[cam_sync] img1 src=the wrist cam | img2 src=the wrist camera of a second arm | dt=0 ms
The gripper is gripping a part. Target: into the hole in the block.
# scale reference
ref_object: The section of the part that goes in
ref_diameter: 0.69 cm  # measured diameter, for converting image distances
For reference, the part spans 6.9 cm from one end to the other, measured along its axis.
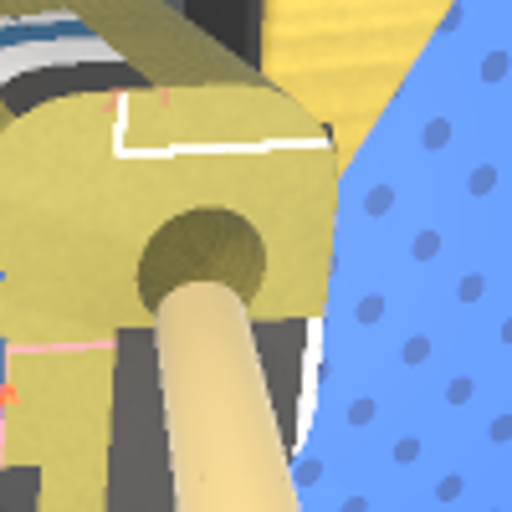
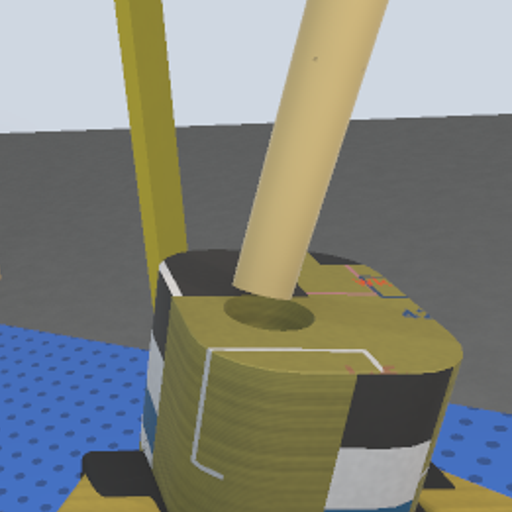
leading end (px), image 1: (199, 319)
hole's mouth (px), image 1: (201, 270)
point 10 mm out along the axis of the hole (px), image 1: (253, 326)
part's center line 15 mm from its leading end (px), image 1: (226, 455)
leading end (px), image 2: (261, 291)
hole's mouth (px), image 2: (268, 312)
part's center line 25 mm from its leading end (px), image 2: (343, 12)
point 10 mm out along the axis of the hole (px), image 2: (287, 206)
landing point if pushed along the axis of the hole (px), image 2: (260, 299)
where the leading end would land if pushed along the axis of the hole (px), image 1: (195, 315)

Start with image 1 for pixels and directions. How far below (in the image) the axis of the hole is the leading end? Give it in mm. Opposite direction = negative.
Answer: 3.0

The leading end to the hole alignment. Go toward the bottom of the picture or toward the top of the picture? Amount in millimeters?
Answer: up, 3.0 mm

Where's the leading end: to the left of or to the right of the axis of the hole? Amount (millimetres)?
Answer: 0.0 mm

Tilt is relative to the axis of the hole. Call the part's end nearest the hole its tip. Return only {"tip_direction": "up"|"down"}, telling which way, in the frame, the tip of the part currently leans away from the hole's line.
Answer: {"tip_direction": "up"}

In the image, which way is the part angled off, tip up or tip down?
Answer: Tip up

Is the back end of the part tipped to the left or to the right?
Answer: left
